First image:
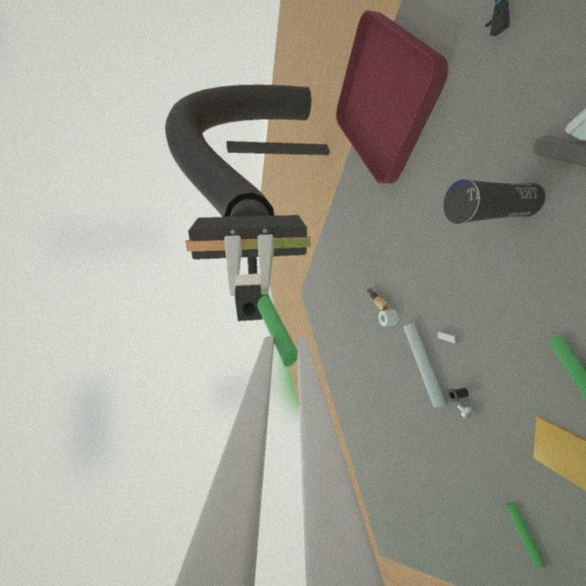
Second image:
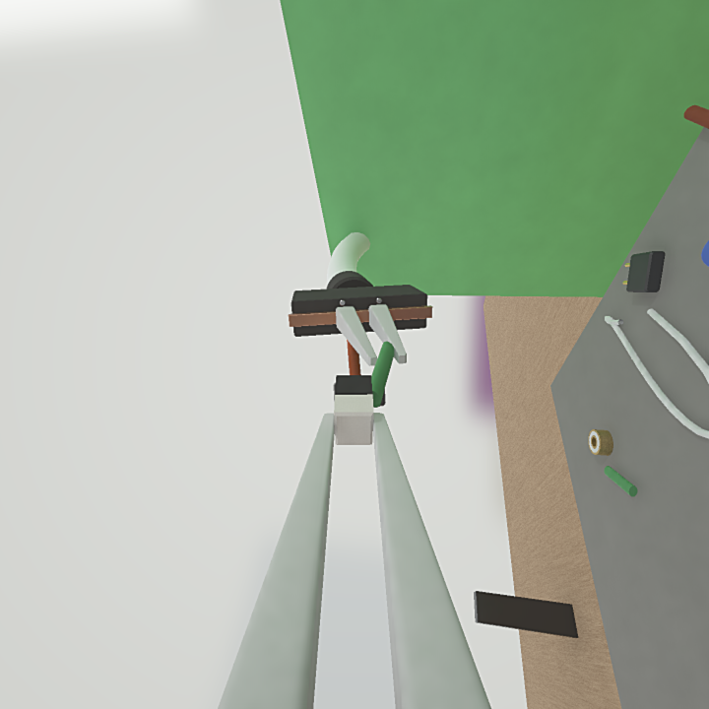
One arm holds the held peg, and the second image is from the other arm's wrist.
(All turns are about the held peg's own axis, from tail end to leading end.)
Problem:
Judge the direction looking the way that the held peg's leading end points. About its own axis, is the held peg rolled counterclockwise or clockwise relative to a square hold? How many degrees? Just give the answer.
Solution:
Clockwise, 21°
